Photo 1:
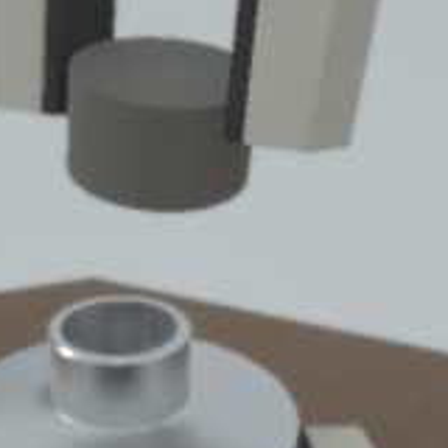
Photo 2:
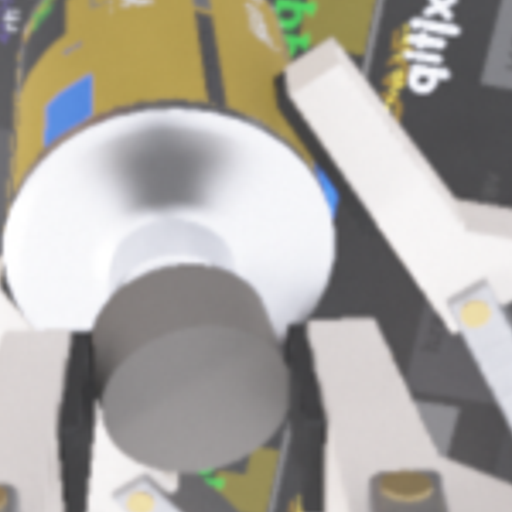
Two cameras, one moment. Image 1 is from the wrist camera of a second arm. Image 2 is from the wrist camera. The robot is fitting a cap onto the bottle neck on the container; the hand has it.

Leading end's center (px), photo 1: (157, 171)
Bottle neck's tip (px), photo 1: (119, 326)
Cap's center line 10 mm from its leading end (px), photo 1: (163, 90)
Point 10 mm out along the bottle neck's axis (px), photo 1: (117, 252)
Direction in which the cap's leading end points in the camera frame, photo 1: [-0.06, 0.75, 0.66]
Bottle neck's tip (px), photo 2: (175, 313)
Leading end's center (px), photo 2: (179, 336)
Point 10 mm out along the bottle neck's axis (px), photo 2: (179, 359)
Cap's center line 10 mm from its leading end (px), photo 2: (193, 389)
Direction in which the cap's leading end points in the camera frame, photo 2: [-0.18, -0.66, 0.73]
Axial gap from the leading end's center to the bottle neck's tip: 17.1 mm
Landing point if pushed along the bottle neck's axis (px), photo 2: (172, 257)
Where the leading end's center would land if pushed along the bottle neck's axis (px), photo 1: (157, 298)
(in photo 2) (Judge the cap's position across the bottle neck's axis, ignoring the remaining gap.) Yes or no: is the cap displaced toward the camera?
Yes
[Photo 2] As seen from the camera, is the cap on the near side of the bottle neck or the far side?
near
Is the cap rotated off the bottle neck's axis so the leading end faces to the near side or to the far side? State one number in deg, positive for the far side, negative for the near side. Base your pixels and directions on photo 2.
-1
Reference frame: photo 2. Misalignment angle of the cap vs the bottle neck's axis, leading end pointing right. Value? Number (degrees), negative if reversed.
-6
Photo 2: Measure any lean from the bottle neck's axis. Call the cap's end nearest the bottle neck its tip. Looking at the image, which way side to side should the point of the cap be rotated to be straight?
Right
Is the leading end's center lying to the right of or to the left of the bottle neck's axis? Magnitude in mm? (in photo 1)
Right, 5.0 mm
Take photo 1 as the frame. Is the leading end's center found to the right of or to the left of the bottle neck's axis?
Right
